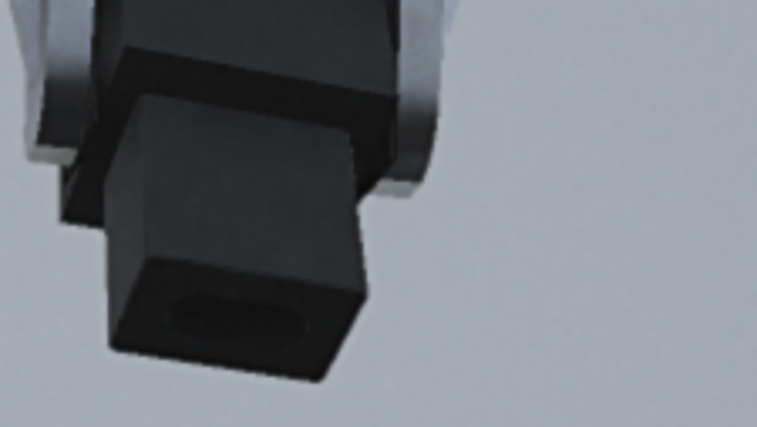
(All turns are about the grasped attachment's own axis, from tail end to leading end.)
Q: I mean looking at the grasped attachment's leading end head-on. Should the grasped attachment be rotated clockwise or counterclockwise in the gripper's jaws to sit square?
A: counterclockwise
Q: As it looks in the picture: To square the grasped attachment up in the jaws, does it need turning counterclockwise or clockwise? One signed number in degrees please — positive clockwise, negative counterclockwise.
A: -6
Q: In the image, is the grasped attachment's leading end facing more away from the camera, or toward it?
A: toward
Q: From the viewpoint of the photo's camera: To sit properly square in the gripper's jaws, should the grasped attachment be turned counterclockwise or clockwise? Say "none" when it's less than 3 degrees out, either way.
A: counterclockwise
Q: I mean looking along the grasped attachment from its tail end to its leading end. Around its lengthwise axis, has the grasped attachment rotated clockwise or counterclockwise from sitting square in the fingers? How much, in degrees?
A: counterclockwise, 6 degrees
